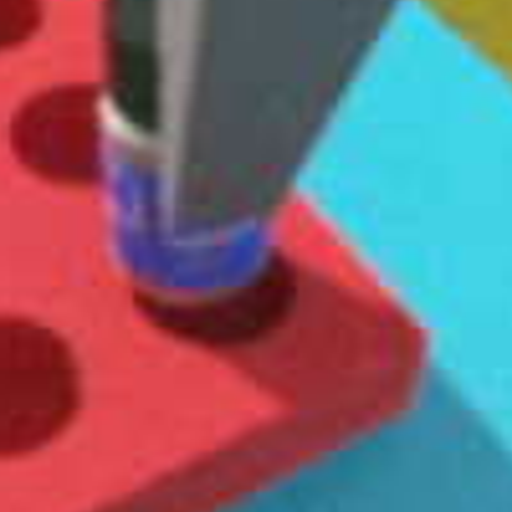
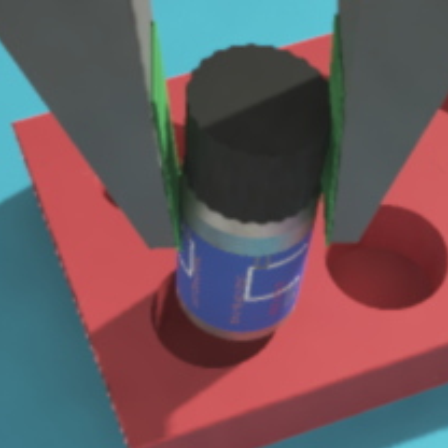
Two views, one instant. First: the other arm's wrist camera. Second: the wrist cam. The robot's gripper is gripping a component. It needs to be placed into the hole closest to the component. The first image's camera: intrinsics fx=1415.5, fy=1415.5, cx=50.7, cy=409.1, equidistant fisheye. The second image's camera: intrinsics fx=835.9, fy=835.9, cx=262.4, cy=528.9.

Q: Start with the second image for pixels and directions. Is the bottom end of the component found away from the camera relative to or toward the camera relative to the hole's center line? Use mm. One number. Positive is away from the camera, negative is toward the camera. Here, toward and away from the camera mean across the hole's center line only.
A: +2
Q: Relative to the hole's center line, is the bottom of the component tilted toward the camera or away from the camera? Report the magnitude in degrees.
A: toward, 3°
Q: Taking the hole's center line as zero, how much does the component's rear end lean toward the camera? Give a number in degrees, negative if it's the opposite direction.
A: -3
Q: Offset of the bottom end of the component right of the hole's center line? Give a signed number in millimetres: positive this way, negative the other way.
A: +4
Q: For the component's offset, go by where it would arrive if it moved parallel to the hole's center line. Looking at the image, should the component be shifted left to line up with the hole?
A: Yes
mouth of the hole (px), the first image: [212, 281]
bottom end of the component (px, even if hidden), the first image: [189, 257]
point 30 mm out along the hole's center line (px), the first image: [233, 115]
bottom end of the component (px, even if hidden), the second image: [236, 296]
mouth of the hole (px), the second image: [215, 311]
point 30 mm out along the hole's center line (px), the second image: [207, 190]
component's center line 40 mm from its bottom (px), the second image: [261, 102]
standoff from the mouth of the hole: 1 mm
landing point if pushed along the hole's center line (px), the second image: [236, 300]
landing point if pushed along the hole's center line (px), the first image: [189, 263]
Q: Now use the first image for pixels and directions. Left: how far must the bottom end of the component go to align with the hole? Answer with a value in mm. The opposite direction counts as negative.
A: -3
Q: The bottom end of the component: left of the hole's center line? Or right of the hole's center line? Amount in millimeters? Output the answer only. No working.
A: left, 3 mm
